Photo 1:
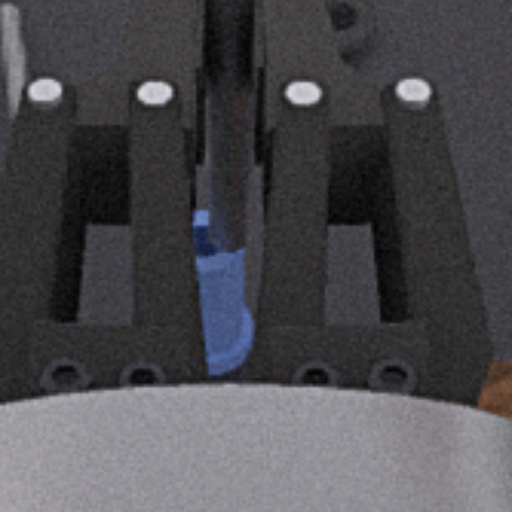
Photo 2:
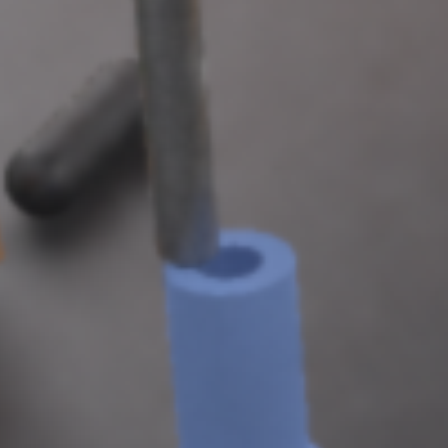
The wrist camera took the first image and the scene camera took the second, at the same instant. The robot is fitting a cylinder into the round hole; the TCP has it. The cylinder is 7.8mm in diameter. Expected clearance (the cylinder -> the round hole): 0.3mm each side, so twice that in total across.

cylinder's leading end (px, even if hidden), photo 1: (229, 241)
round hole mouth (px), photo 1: (203, 240)
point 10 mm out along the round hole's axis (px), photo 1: (202, 207)
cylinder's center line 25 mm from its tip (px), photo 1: (229, 154)
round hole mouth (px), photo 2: (228, 262)
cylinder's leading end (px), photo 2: (189, 257)
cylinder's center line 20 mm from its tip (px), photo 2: (176, 109)
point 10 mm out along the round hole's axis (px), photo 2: (222, 188)
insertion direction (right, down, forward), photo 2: [0.08, 0.89, 0.45]
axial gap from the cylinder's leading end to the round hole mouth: 0.2 mm
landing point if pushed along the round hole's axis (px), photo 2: (189, 258)
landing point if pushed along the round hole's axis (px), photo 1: (229, 242)
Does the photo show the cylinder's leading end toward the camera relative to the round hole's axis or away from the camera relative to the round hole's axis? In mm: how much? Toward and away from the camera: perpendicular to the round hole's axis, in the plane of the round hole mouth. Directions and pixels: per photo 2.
1.7 mm away
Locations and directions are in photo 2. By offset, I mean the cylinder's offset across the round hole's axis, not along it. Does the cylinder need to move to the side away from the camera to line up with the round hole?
No
